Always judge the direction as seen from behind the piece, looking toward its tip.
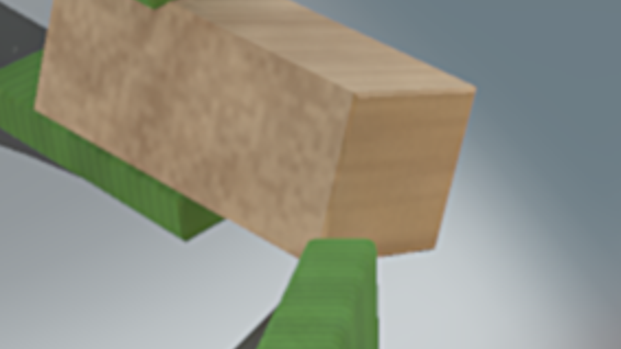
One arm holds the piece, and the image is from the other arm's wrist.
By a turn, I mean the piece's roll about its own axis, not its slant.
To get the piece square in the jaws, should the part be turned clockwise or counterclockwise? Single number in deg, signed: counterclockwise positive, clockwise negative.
-23.1
